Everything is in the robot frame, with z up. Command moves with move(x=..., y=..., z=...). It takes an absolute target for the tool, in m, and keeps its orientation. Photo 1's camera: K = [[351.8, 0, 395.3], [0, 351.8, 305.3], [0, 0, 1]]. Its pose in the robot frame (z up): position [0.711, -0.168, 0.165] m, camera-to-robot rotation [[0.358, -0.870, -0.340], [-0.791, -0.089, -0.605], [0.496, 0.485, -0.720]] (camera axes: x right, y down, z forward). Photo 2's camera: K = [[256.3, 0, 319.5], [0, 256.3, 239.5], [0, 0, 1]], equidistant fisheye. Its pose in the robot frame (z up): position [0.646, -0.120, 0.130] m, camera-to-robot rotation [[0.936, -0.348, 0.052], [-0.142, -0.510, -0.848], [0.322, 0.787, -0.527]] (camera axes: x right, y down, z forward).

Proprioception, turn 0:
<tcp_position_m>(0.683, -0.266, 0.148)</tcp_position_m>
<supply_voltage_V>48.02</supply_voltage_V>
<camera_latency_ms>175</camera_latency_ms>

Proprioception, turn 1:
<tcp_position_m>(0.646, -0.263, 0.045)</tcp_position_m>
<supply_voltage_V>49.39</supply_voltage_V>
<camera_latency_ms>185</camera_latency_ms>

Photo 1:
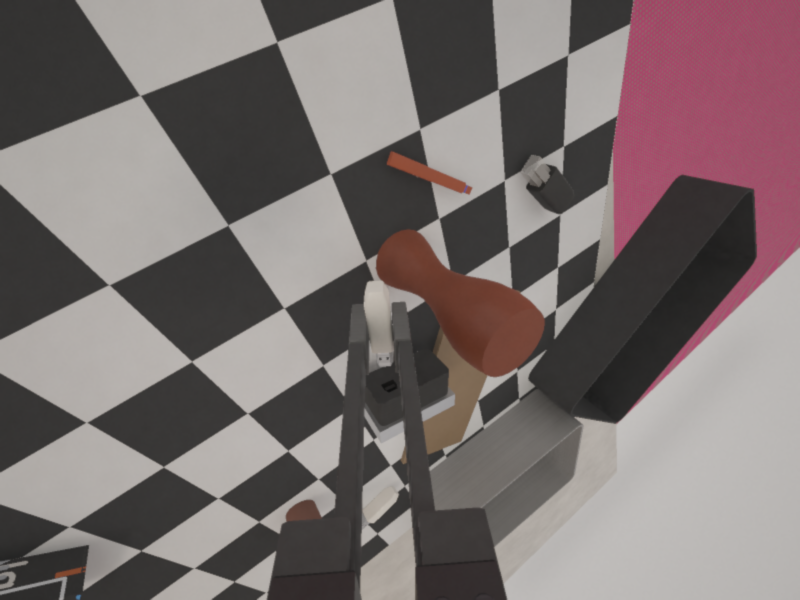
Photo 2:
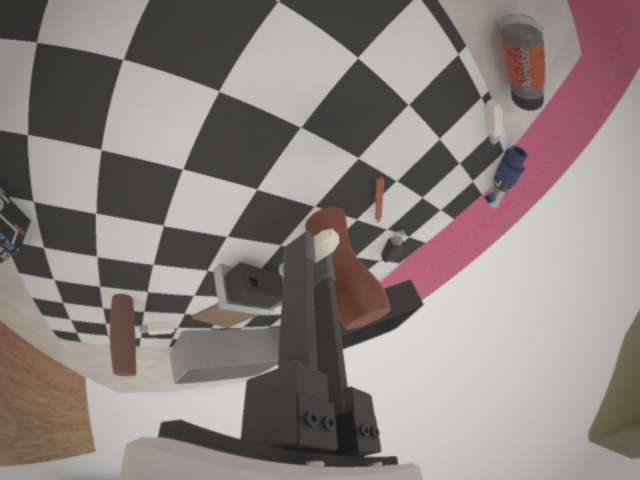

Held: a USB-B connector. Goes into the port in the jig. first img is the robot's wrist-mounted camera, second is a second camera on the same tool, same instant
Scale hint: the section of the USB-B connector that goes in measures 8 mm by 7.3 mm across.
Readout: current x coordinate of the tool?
0.646 m
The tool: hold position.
move(x=0.646, y=-0.263, z=0.045)
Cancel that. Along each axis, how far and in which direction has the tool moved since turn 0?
(-0.037, 0.003, -0.103)
